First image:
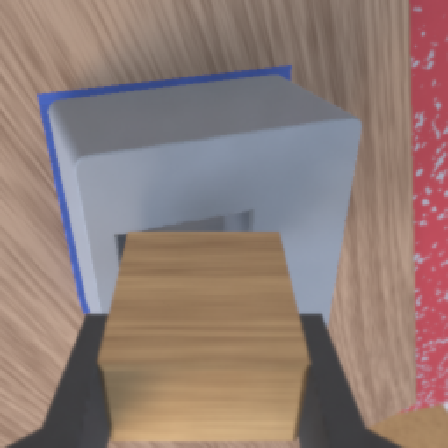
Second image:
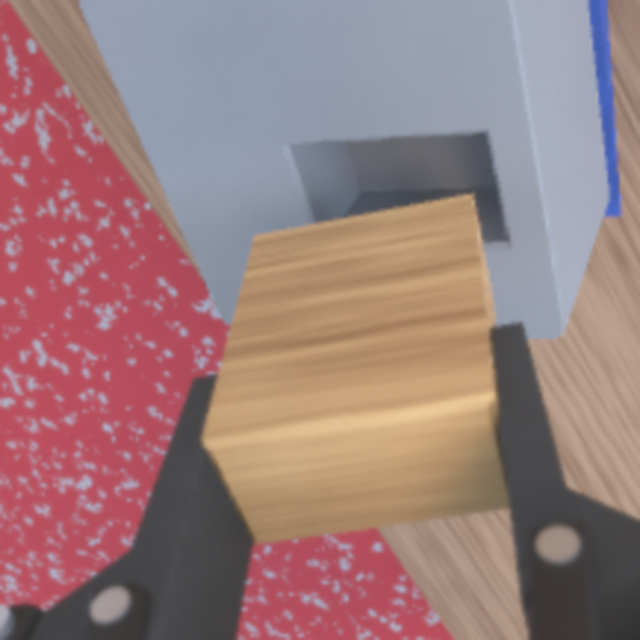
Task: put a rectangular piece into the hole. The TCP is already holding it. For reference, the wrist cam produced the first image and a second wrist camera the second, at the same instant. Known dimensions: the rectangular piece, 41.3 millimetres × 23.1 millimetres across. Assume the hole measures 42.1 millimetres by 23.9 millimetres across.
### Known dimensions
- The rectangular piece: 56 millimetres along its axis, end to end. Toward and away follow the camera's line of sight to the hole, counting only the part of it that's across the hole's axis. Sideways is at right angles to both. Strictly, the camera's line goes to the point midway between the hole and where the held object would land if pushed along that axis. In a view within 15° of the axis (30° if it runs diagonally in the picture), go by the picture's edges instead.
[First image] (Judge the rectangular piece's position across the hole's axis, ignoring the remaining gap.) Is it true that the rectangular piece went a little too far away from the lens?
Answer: No

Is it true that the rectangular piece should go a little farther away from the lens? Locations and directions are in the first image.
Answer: Yes

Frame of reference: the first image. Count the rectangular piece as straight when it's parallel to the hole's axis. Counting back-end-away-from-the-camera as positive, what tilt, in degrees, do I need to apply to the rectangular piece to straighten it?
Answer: 10 degrees

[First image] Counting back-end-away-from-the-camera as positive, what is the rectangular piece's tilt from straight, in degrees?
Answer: -10 degrees

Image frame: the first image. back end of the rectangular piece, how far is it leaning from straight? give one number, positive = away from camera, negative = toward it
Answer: -10°

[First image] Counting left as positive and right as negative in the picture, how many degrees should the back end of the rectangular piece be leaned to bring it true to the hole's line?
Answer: -17°

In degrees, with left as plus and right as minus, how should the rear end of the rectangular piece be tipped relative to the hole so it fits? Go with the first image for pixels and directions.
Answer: -17°

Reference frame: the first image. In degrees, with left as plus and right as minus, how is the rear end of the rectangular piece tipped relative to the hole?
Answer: +17°
